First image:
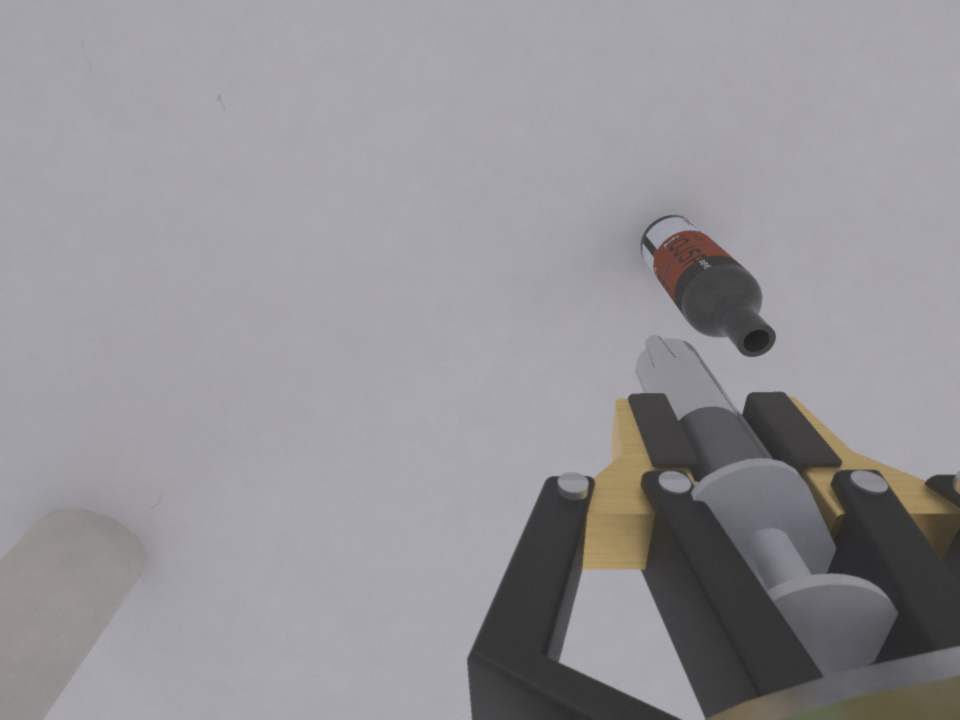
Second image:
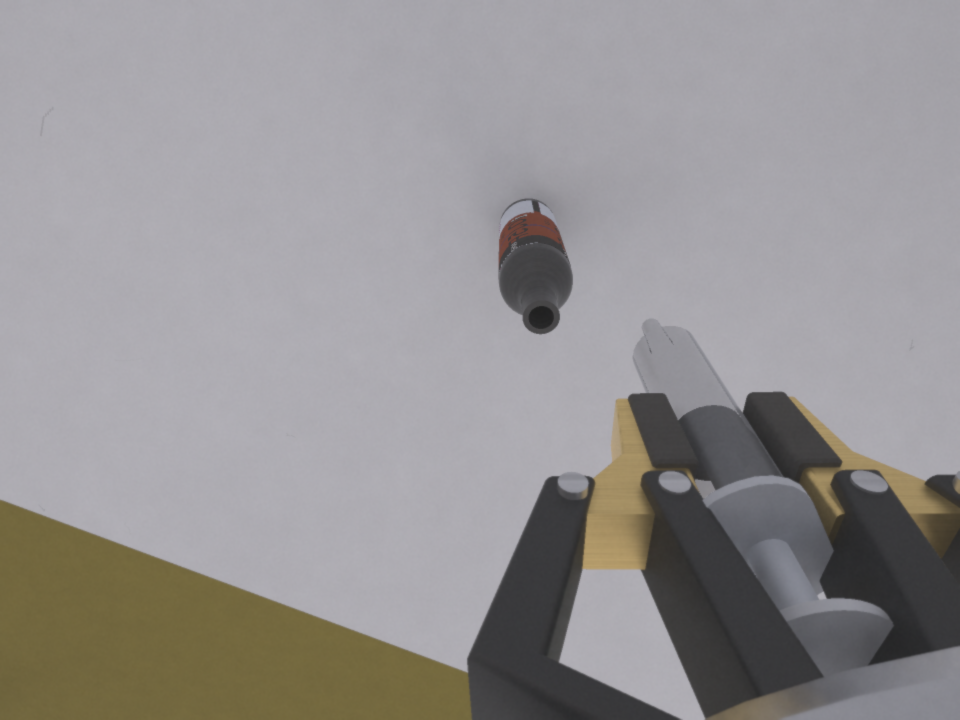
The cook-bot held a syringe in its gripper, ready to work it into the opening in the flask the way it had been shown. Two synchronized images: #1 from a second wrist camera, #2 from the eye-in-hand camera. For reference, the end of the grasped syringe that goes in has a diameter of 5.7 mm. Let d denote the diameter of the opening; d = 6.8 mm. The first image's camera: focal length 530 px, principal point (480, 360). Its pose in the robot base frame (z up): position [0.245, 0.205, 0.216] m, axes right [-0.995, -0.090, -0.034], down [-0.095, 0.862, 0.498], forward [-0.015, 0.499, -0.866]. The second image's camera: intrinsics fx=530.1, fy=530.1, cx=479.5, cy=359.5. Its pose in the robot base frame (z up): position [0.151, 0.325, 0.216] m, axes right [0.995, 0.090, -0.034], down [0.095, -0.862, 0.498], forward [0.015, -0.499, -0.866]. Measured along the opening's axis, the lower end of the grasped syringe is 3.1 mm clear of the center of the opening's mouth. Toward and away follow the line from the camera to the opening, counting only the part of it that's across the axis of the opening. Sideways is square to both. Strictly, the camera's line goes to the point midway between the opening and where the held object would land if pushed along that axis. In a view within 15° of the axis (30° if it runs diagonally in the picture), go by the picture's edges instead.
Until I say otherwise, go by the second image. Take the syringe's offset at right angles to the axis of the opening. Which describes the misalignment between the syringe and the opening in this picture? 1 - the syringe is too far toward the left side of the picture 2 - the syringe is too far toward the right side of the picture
2
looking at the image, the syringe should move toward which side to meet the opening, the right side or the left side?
the left side
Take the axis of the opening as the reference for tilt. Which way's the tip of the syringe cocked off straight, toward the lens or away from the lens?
Toward
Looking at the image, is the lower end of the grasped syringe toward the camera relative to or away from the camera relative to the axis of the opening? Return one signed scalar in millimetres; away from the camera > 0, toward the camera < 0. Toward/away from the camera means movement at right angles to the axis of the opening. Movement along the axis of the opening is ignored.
+11.6
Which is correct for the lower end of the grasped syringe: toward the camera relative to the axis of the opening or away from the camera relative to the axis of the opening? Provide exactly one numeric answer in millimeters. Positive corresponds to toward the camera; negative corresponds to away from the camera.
-11.6
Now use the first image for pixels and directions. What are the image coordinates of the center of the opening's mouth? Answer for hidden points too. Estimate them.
(756, 341)
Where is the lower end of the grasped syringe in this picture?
(653, 342)
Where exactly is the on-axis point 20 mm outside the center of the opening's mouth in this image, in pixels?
(791, 380)
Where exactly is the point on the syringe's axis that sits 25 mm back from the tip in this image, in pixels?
(680, 390)
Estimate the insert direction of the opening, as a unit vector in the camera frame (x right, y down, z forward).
[0.03, -0.50, 0.87]
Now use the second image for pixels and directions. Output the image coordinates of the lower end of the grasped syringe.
(650, 326)
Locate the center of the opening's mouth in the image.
(541, 317)
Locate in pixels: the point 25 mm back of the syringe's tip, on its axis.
(678, 380)
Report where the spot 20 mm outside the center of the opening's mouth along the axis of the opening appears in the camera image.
(546, 354)
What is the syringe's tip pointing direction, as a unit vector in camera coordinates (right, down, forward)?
[0.02, -0.54, 0.84]
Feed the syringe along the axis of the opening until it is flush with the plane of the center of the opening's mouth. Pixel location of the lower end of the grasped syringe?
(647, 320)
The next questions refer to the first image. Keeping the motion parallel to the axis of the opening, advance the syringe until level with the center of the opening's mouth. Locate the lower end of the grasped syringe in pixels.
(650, 337)
